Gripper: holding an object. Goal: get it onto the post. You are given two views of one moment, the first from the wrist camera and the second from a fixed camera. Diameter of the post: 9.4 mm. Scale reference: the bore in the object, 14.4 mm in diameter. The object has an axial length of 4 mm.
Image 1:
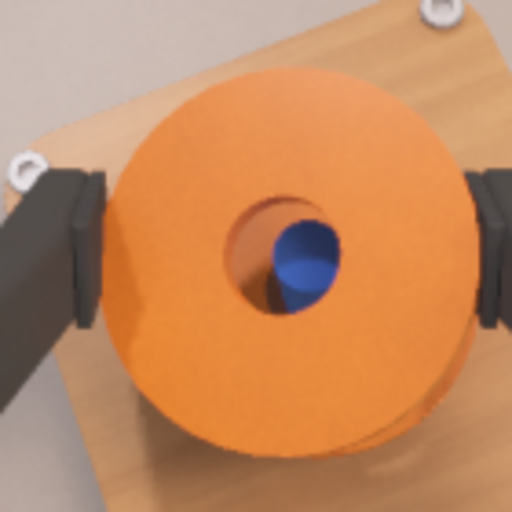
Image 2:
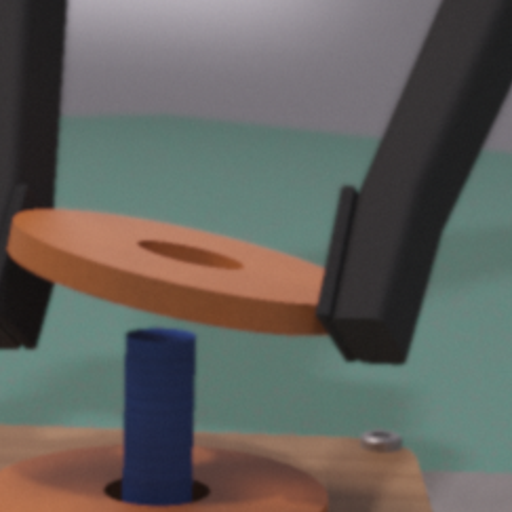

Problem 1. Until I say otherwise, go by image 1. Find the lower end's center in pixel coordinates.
(289, 260)

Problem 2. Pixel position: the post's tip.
(309, 254)

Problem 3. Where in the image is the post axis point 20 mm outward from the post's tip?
(301, 214)

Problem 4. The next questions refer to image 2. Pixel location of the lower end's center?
(184, 285)

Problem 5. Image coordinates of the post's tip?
(160, 335)

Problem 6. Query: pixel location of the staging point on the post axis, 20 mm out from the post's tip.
(164, 184)

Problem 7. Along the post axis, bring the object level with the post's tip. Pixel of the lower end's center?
(182, 334)

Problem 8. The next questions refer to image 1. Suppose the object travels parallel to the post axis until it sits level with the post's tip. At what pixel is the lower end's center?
(292, 272)

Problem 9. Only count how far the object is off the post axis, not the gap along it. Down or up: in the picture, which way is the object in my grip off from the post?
down

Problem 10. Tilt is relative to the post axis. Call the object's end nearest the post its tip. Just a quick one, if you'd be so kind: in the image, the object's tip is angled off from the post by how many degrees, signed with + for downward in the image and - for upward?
-4°

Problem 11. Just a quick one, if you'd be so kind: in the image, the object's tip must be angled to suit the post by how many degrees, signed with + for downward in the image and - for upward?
+4°

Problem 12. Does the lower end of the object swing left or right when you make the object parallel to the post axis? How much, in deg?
10 deg left

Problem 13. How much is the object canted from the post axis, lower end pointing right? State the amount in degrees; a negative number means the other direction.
10
